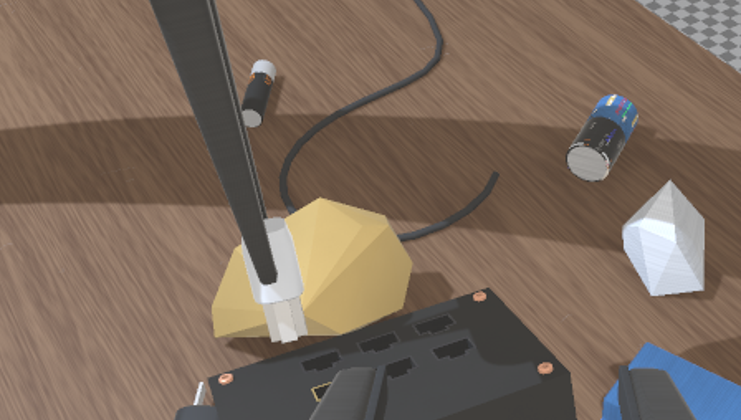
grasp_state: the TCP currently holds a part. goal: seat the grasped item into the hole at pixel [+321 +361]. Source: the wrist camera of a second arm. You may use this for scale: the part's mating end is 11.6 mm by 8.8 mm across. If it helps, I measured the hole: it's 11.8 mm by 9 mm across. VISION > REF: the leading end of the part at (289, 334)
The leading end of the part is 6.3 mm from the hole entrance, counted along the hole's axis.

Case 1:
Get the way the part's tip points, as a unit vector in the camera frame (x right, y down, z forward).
[0.13, 0.89, 0.44]
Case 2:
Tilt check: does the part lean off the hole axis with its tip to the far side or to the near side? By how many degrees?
1° to the near side
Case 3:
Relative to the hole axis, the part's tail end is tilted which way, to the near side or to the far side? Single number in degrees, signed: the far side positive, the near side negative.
1
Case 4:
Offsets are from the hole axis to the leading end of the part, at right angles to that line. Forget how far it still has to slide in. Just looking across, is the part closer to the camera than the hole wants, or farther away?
farther away
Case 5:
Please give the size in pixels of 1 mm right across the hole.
3.2
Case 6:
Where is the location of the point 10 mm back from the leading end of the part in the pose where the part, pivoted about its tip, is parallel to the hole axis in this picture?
(281, 307)
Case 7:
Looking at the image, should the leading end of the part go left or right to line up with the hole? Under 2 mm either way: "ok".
right
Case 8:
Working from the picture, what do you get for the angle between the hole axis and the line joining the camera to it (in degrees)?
61
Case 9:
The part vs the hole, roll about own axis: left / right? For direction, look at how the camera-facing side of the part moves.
left
